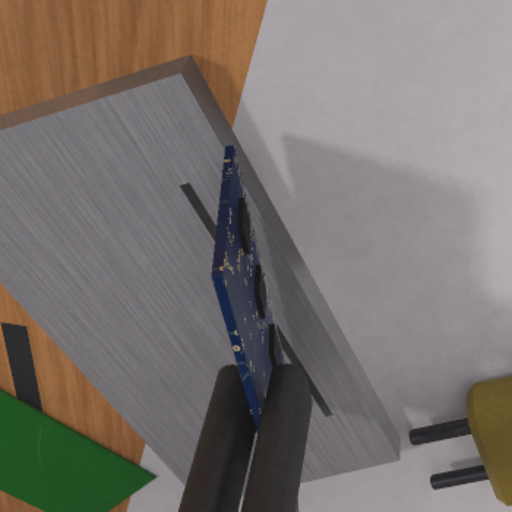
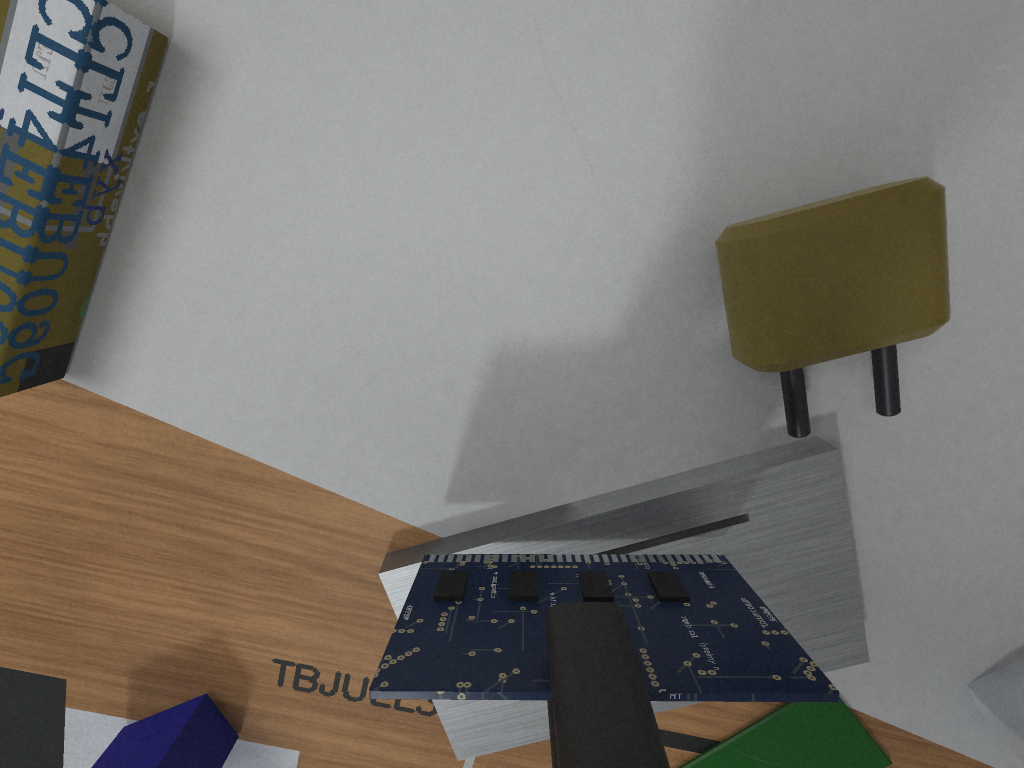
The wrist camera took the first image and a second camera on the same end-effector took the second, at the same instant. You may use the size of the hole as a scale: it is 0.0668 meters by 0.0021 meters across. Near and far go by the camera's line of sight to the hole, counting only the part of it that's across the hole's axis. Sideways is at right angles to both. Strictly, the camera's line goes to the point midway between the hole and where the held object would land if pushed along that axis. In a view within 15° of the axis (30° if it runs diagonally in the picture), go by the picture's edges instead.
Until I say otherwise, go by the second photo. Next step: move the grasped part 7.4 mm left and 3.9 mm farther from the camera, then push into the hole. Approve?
No. That move goes the wrong way. Swing the grasped part's back end 8 degrees farther from the camera, pivoting on its leading end. Twist it 16 degrees counterclockwise, as seen from its back end. Shift the grasped part 7.4 mm right and 3.9 mm farther from the camera. Then push it straight in.
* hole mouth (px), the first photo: (266, 315)
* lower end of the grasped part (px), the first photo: (265, 295)
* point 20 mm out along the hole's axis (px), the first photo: (252, 375)
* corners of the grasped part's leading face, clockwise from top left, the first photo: (226, 152), (235, 151), (295, 405), (288, 406)
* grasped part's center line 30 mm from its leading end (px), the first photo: (264, 388)
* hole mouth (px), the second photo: (606, 554)
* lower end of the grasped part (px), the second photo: (573, 557)
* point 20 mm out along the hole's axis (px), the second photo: (624, 614)
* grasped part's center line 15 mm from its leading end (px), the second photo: (580, 592)
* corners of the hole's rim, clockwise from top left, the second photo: (470, 586), (745, 513), (746, 521), (473, 594)
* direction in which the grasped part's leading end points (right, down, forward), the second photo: [0.02, -0.13, 0.99]
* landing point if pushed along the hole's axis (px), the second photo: (571, 547)
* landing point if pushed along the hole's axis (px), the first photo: (268, 285)
